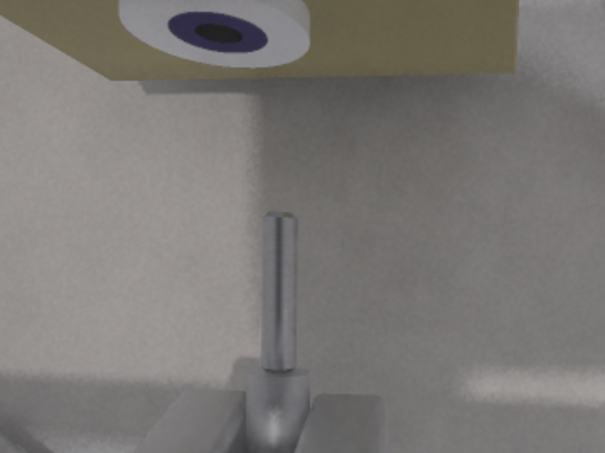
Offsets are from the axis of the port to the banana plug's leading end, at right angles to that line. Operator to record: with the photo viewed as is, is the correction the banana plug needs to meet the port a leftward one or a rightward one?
Leftward
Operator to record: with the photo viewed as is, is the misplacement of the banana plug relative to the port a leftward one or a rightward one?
Rightward
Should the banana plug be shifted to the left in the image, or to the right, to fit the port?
It should be shifted to the left.
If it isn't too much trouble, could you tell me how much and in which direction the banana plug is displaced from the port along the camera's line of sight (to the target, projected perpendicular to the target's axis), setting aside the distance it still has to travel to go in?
5 mm away from the camera
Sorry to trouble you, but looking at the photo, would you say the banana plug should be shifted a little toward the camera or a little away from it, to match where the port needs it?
toward
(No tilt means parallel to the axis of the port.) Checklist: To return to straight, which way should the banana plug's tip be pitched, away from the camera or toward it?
The tip should be pitched 4° away from the camera.
